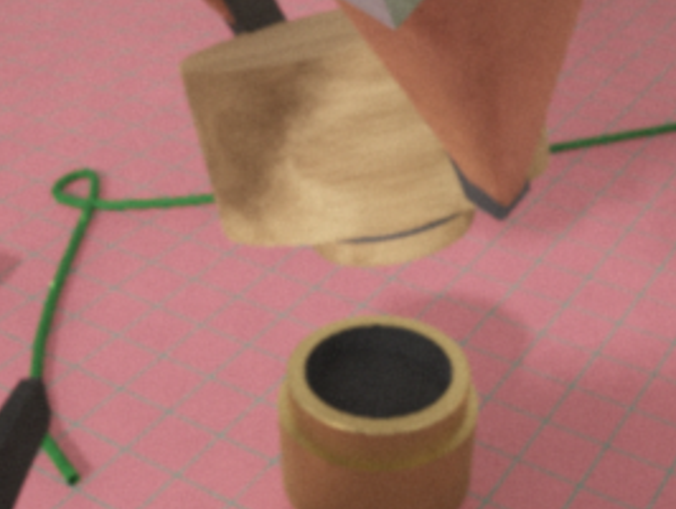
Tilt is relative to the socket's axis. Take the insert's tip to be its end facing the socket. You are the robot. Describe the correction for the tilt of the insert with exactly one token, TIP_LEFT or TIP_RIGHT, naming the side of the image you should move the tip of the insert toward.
TIP_LEFT
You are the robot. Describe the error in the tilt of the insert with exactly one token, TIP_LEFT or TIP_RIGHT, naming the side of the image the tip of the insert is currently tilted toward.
TIP_RIGHT
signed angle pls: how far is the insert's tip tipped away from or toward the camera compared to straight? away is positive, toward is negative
-9.1°
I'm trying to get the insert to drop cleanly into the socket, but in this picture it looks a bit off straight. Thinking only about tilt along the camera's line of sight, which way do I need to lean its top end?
Toward the camera
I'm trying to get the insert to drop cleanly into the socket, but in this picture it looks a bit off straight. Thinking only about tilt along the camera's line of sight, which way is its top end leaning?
Away from the camera
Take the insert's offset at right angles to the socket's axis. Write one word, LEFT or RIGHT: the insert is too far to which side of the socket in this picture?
RIGHT
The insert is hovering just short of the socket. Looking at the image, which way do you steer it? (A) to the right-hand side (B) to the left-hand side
B
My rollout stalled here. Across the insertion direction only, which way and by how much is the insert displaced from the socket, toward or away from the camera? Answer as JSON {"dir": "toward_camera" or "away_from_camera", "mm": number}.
{"dir": "toward_camera", "mm": 1}
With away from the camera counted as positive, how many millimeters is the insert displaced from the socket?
-1 mm
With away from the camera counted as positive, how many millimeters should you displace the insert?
1 mm
